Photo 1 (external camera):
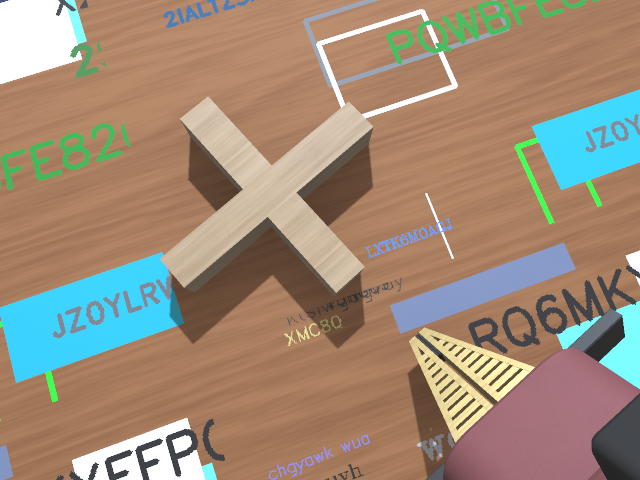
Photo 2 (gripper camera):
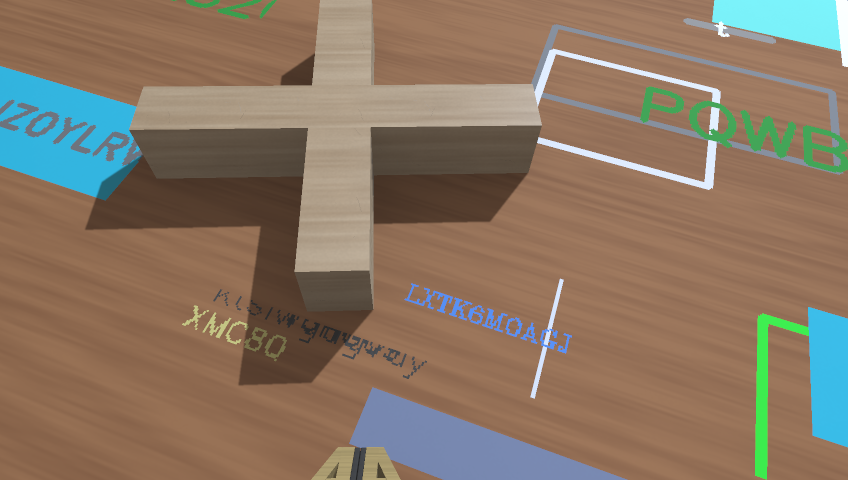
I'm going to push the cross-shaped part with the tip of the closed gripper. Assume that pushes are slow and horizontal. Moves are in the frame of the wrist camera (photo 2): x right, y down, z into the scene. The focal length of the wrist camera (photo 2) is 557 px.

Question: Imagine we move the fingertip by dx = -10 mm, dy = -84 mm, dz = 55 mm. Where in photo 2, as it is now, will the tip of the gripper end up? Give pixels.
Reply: (348, 138)

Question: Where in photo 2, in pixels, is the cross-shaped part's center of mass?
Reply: (343, 131)

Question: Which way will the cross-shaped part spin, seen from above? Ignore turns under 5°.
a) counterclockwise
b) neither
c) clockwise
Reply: b
